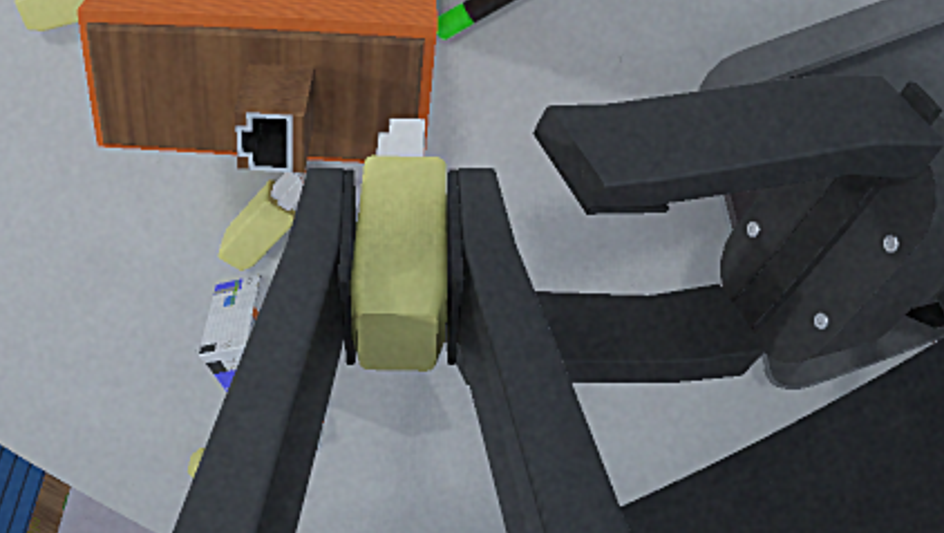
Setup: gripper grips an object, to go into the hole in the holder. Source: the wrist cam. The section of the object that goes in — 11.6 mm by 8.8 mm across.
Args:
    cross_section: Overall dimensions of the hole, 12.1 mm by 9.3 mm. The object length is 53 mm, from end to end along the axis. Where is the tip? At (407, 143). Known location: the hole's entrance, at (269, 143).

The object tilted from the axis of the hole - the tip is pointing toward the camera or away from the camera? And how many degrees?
away, 1°
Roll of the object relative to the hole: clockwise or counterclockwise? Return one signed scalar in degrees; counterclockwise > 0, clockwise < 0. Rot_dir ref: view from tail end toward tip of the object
4
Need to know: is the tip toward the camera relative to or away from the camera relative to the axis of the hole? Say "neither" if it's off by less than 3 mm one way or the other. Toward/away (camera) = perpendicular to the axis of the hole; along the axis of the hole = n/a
toward
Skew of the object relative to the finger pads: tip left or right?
right
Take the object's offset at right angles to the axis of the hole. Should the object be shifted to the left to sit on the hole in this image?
Yes
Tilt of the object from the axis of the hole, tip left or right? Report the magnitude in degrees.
right, 1°
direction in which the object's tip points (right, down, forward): [0.03, -0.58, 0.81]
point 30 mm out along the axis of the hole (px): (246, 241)
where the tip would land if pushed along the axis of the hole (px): (407, 134)
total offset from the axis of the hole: 27.9 mm
